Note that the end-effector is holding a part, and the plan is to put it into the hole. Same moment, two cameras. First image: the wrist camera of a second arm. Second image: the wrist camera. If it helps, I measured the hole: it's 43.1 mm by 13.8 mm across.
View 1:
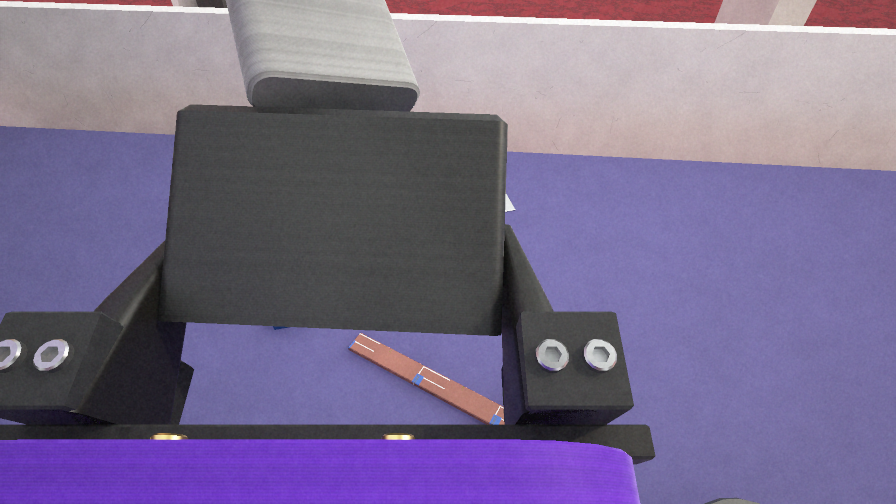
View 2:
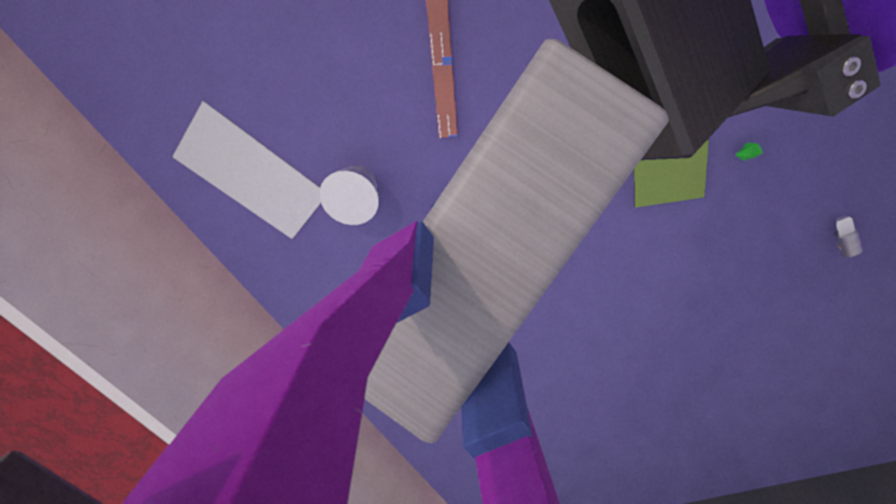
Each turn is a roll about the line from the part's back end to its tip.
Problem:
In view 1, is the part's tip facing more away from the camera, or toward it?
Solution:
Toward
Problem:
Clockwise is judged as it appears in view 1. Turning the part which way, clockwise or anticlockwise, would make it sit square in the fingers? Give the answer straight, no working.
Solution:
Anticlockwise
